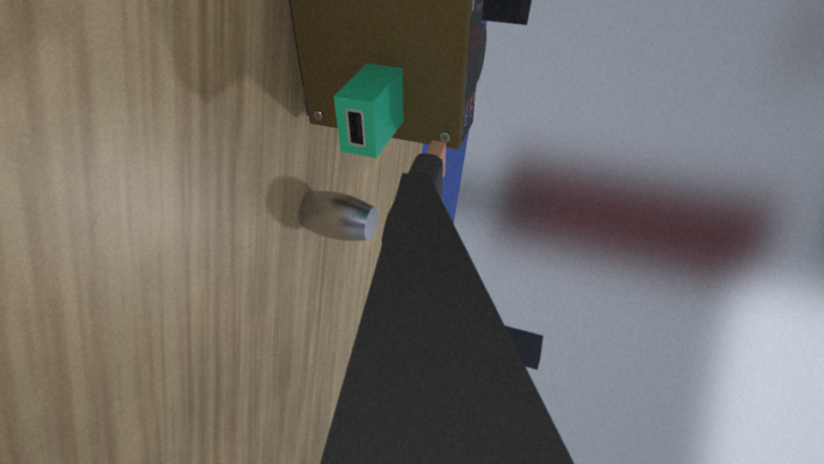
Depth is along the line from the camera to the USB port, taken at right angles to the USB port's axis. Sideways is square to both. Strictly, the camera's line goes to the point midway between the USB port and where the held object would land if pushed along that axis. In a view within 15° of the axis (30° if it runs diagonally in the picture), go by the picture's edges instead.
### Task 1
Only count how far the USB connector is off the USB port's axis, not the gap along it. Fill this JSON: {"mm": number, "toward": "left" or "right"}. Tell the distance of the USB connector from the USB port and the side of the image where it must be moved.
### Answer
{"mm": 28, "toward": "left"}
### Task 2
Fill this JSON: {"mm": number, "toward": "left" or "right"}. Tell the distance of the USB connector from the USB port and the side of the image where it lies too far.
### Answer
{"mm": 28, "toward": "right"}
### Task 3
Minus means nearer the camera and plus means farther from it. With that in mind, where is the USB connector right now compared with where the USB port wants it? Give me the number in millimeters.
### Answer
-18 mm
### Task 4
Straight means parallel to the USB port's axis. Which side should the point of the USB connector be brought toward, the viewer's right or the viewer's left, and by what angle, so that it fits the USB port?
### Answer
The viewer's right, 3°
